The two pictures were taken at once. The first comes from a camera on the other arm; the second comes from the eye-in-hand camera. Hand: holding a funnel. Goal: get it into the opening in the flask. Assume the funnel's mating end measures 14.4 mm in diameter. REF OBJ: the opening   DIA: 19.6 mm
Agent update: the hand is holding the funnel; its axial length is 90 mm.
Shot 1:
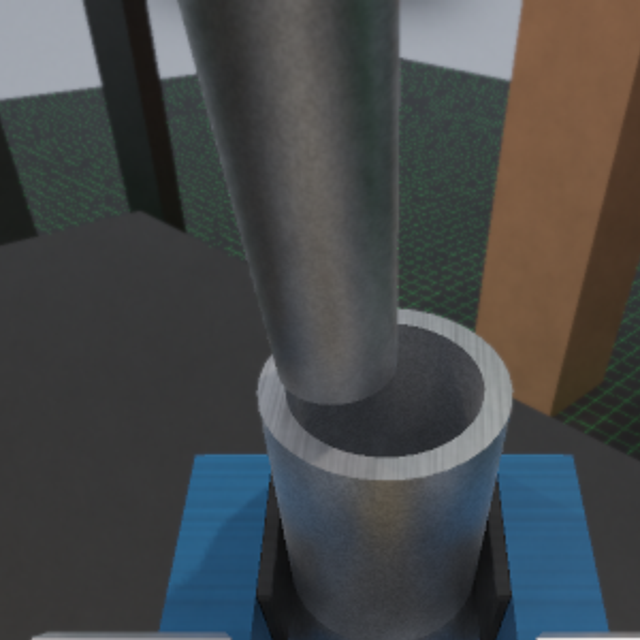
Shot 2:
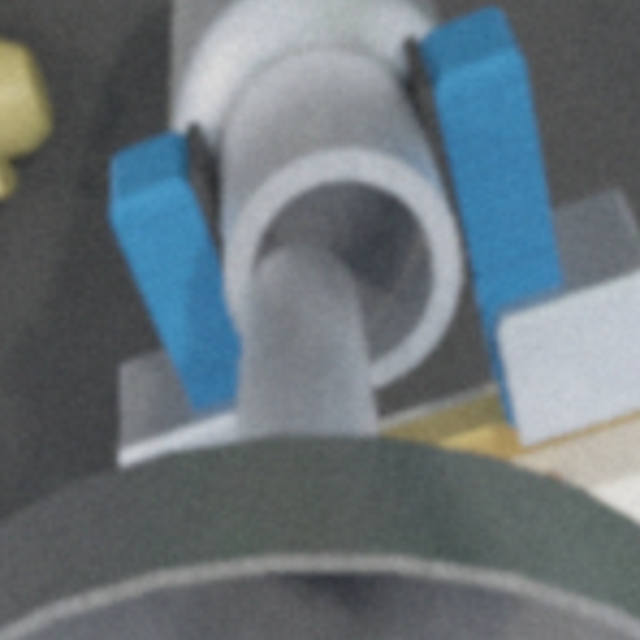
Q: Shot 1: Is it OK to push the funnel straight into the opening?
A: No. Swing the funnel's back end 3 degrees right, pivoting on its leading end. Shift the funnel 0.46 cm right. Then guide it straight in.
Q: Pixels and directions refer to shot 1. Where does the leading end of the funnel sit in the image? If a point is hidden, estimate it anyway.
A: (337, 362)
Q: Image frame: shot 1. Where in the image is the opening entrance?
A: (385, 384)
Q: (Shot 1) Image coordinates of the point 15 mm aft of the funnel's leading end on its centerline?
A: (317, 210)
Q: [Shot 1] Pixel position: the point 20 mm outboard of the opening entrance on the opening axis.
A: (386, 177)
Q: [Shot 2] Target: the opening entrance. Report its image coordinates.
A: (343, 279)
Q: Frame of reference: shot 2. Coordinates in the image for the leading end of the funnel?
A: (302, 301)
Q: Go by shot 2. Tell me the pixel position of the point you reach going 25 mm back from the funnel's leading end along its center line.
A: (305, 425)
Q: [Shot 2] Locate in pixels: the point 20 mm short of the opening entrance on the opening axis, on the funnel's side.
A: (358, 368)
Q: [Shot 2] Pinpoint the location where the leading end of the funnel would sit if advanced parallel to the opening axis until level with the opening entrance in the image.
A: (301, 291)
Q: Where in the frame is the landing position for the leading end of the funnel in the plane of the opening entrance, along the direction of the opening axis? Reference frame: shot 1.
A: (338, 382)
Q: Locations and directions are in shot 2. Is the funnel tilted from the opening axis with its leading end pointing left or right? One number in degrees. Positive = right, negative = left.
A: 3
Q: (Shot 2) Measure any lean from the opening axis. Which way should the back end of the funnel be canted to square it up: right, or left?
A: It should be canted right.
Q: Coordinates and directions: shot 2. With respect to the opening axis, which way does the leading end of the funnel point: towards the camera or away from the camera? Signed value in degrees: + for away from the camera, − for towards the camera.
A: -1
